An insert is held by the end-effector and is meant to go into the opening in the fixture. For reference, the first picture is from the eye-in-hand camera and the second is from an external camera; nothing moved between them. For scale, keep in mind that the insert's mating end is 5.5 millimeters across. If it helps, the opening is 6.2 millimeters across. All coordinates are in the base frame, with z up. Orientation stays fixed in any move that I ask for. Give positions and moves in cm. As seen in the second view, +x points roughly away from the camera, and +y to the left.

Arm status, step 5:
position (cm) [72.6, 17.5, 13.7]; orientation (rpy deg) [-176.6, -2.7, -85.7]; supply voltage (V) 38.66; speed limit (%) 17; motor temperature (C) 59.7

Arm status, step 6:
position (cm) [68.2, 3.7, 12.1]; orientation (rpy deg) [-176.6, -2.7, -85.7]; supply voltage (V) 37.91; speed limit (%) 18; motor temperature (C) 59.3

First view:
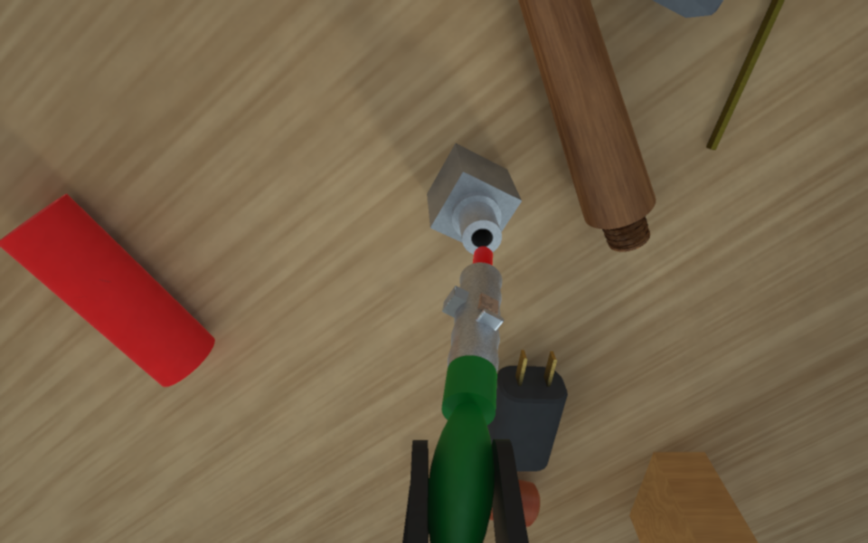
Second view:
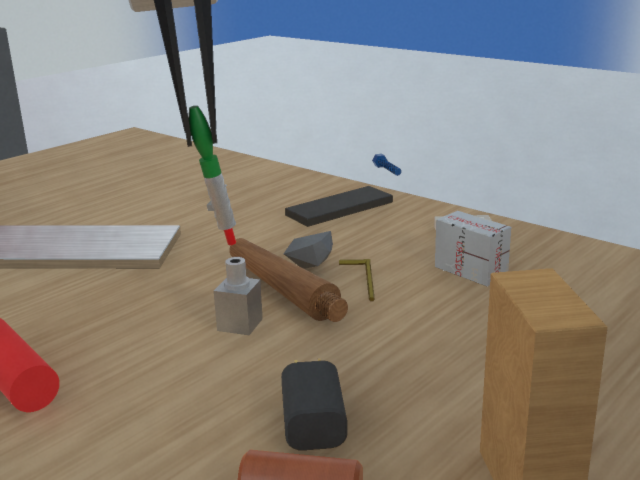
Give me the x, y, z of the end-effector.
[68.2, 3.7, 12.1]
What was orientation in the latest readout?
[-176.6, -2.7, -85.7]
